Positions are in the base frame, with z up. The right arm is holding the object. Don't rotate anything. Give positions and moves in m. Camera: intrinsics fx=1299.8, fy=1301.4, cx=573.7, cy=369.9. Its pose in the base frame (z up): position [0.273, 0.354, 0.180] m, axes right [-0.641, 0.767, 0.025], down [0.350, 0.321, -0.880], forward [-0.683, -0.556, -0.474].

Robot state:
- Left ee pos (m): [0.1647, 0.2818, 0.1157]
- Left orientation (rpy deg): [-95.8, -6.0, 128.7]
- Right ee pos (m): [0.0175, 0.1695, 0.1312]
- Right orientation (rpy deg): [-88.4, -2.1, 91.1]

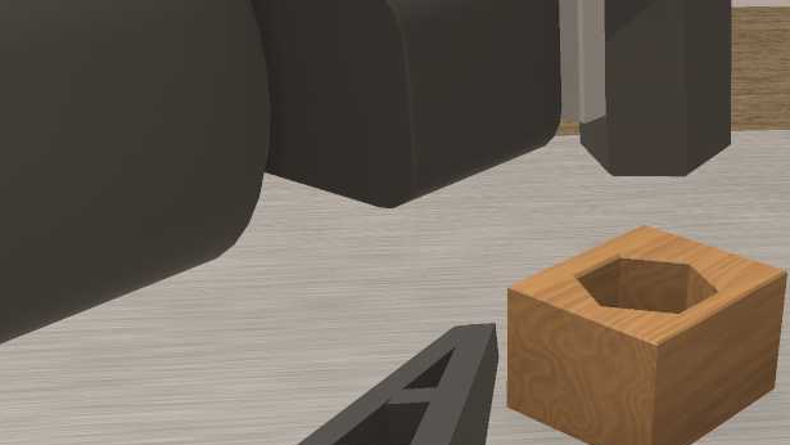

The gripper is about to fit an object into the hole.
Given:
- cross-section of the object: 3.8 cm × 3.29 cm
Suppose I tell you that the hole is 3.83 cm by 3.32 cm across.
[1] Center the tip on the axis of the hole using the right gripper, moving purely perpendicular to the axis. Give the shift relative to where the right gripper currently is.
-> [-0.0001, 0.0000, 0.0000]
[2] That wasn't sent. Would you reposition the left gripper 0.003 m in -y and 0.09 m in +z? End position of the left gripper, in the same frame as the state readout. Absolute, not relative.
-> [0.1647, 0.2788, 0.2057]
